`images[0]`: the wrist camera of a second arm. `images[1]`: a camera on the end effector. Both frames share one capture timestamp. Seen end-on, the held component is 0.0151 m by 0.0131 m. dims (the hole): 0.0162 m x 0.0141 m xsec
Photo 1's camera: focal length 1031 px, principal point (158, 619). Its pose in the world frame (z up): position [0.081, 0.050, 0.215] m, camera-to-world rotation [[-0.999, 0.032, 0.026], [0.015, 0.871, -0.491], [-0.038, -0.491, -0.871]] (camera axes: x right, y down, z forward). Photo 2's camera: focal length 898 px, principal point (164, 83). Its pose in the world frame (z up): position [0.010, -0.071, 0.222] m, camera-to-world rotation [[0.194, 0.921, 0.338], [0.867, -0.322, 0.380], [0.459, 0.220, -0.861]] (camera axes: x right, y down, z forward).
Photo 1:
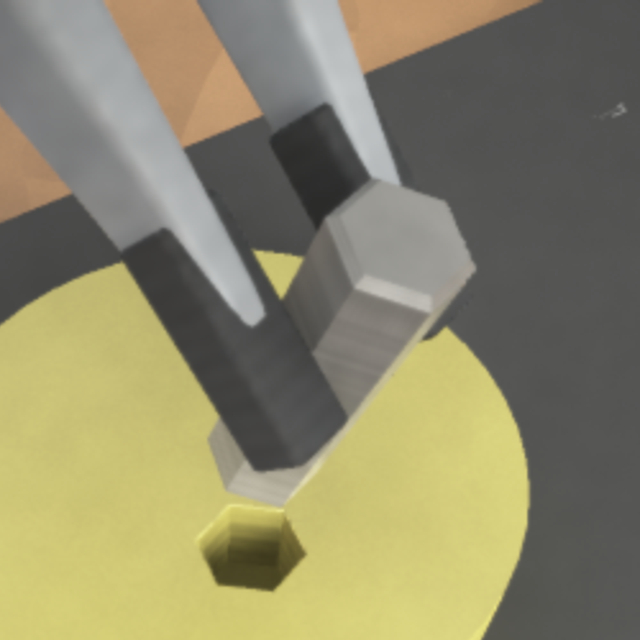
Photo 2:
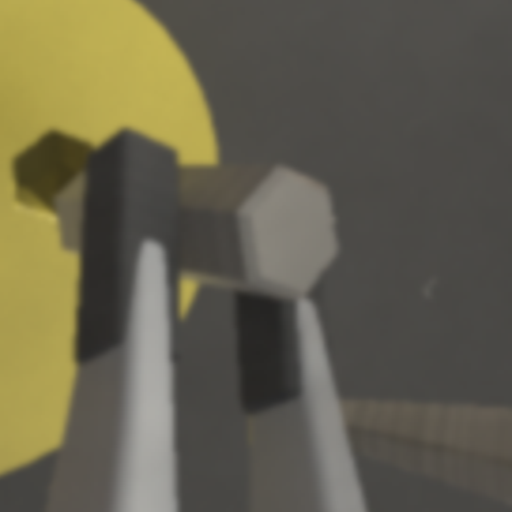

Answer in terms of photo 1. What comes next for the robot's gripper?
Tilt the held component's tail end 15 degrees to the left and 9 degrees away from the viewer, pivoting on its tip. Twist it 2 degrees anticlockwise, as seen from its tail end. Move the held component 1.0 mm toward the viewer. Then push it straight in.
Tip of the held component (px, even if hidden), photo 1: (259, 459)
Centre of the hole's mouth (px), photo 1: (251, 546)
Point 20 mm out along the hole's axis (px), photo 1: (257, 462)
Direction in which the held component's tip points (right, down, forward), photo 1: [-0.21, 0.31, 0.93]
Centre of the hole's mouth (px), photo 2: (55, 174)
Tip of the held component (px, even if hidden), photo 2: (94, 214)
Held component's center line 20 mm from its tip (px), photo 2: (168, 221)
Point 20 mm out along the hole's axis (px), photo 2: (102, 215)
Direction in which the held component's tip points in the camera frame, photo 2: [-0.55, 0.07, 0.83]
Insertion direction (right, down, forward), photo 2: [-0.46, -0.22, 0.86]
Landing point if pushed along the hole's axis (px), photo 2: (49, 174)
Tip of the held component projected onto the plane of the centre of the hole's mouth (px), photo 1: (253, 541)

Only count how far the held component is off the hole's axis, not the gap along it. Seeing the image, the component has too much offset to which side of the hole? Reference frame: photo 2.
The left

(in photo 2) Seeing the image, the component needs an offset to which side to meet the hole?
The right
